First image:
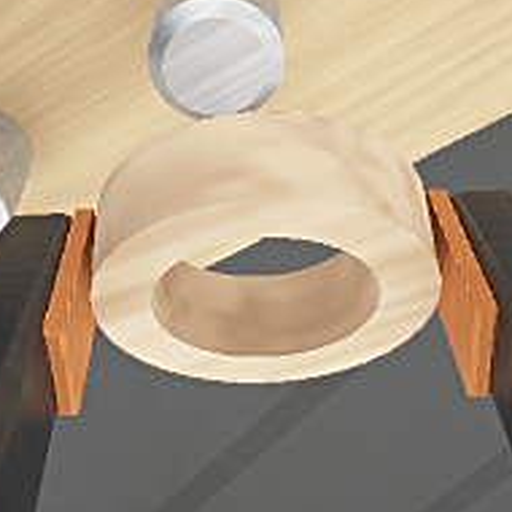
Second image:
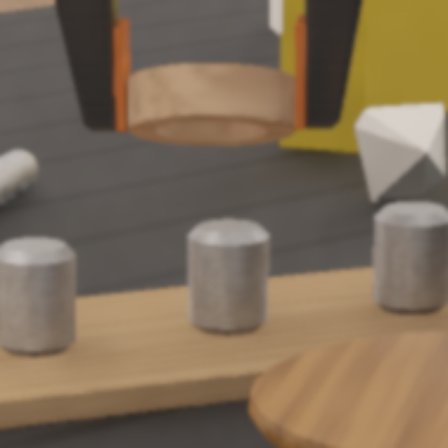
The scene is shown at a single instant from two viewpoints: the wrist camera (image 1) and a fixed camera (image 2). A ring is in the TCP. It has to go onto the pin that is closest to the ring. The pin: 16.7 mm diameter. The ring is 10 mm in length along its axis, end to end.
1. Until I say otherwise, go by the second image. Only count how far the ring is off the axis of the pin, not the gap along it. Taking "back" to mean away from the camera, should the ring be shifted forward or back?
forward

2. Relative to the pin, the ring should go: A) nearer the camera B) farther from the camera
A

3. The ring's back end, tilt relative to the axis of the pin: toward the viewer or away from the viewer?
Away

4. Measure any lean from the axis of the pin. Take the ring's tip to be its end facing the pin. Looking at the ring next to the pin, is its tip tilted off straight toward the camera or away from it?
Its tip is tilted off toward the camera.

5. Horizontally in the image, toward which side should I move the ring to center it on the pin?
The right.

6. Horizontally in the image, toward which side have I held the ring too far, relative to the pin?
The left.

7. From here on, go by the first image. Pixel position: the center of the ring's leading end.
(260, 218)

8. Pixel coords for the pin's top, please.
(215, 67)

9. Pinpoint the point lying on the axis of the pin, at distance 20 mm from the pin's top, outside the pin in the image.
(209, 149)

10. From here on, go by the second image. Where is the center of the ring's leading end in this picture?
(211, 131)

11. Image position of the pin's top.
(228, 226)

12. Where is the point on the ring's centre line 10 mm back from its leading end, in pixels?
(212, 83)

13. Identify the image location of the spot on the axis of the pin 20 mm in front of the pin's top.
(230, 129)

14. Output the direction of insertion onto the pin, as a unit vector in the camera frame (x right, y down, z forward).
[0.01, 0.93, 0.37]

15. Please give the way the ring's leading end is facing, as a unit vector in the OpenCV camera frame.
[-0.02, 1.00, 0.02]

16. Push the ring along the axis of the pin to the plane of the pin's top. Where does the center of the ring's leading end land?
(211, 215)

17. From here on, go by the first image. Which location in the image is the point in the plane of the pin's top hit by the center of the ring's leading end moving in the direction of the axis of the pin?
(258, 140)

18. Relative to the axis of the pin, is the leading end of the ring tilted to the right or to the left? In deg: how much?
Left, 2.7°

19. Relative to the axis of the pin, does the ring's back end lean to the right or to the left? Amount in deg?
Right, 2.7°
